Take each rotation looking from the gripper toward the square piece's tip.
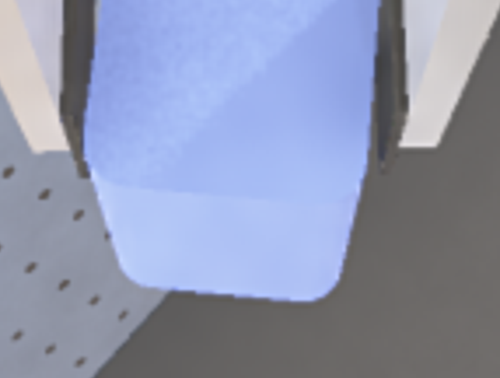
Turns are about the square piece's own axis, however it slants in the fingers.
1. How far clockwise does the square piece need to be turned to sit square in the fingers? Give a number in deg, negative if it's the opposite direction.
-6
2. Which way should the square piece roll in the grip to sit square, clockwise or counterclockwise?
counterclockwise
